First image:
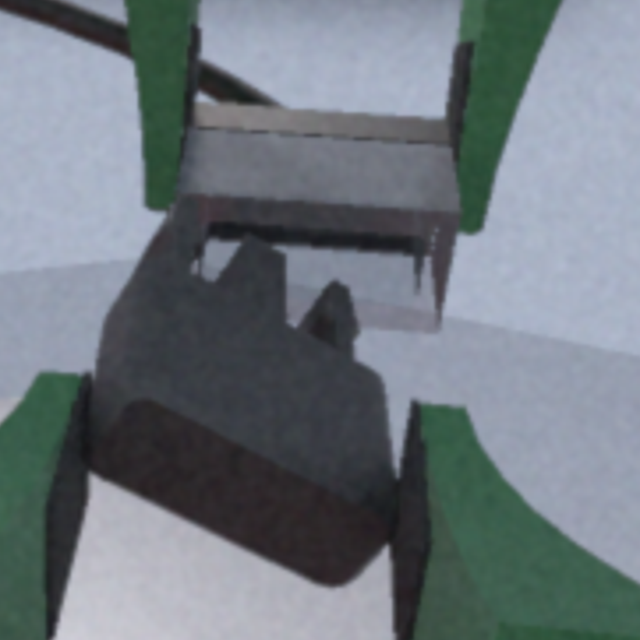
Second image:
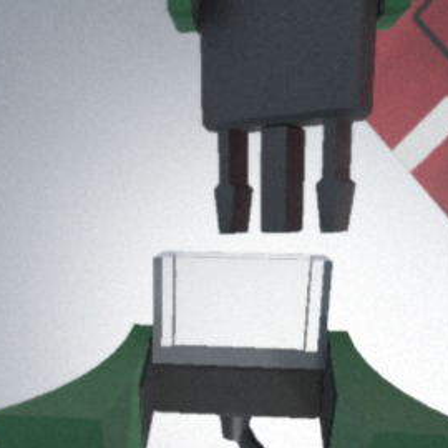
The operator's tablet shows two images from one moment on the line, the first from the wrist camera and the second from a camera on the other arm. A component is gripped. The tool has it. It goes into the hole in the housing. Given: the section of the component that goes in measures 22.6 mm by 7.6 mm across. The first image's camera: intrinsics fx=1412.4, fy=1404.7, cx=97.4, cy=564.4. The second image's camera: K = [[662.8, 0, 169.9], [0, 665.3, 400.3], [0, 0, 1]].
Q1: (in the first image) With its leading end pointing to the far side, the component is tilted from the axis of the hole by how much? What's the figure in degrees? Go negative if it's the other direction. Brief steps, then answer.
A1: Leading end at [246, 270]
30 mm back along its center line: [243, 433]
If it were straight, that would be at [228, 426]
The difference has a component of 6.5 px to the far side
At about 9.79 px/mm, that's 6.5 / 9.79 = 0.7 mm
Its back end leans asin(0.7 / 30) = 1° that way, so its leading end points to the near side
Answer: -1
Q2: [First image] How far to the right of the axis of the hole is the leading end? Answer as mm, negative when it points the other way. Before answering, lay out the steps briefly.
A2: Leading end at [246, 270], hole at [309, 264]
Gap along the axis ≈ 3.7 mm
Pushed straight in, it lands at [248, 254]
Its miss has a component of 61.5 px left
Scale that way ≈ 9.64 px/mm
Offset = 61.5 / 9.64 = 6.4 mm
Answer: -6.4
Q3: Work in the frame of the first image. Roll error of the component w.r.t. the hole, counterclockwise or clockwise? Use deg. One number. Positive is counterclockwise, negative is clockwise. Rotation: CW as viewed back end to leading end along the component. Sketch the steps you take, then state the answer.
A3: Across its leading end, its midline runs from [160, 223] to [329, 315]
Matched to the hole, that would run from [147, 264] to [346, 275]
So it's rolled about 28° clockwise
Answer: -28
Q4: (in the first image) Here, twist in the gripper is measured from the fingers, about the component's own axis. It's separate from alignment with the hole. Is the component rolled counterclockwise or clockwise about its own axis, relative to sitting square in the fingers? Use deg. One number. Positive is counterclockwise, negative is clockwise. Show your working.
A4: Across its leading end, its midline runs from [160, 223] to [329, 315]
Square in the fingers, that would run from [147, 264] to [346, 275]
So it's rolled about 28° clockwise
Answer: -28
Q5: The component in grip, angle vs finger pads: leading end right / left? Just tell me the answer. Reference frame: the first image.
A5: Left
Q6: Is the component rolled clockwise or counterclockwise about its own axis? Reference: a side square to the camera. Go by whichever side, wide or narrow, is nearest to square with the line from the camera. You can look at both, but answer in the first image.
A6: Clockwise
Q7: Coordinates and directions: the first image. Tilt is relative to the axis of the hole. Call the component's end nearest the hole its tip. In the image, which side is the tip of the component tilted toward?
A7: Left
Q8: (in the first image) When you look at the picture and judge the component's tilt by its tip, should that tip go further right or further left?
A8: The tip should go further right.
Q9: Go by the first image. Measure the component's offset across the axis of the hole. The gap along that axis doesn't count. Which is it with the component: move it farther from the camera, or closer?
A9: Move it farther from the camera, 0.8 mm.
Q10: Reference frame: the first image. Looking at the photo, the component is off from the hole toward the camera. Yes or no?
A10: Yes
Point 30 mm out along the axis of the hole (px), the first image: [303, 416]
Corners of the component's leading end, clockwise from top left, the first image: [179, 192], [350, 287], [309, 342], [142, 252]
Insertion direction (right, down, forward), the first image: [0.13, -0.61, 0.78]
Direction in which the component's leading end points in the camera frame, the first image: [0.09, -0.63, 0.77]
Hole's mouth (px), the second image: [242, 255]
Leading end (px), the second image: [281, 233]
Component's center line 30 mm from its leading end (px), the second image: [285, 33]
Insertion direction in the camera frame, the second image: [-0.01, 0.96, 0.29]
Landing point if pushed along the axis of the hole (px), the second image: [280, 256]
